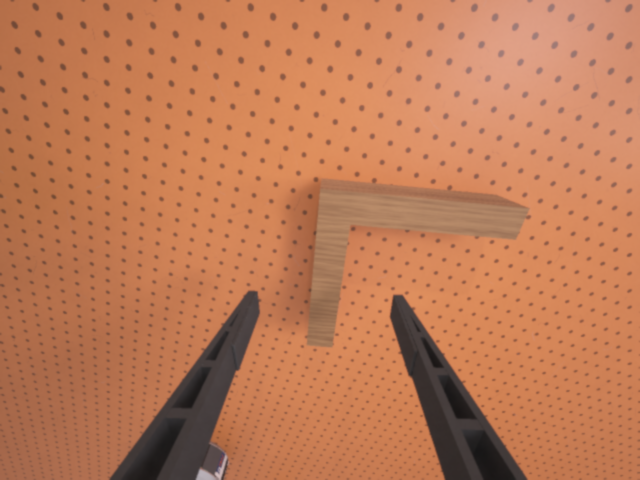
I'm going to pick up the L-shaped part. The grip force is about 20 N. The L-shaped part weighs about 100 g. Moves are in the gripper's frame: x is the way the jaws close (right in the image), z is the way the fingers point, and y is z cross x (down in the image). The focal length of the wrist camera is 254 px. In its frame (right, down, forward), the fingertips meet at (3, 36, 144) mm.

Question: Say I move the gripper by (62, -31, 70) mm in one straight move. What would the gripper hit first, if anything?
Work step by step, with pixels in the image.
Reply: Path of the gripper's tip: (324, 303) to (407, 215)
Height above the table: 69 mm to -1 mm
After 51 mm, a finger hits the L-shaped part at (315, 260).
Answer: The L-shaped part

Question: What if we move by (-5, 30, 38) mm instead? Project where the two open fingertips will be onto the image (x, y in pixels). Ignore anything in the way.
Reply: (268, 302) and (368, 305)

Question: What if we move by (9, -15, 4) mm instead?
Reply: (274, 275) and (409, 278)

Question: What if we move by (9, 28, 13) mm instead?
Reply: (281, 324) and (395, 327)

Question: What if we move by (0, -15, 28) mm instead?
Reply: (267, 256) and (384, 259)
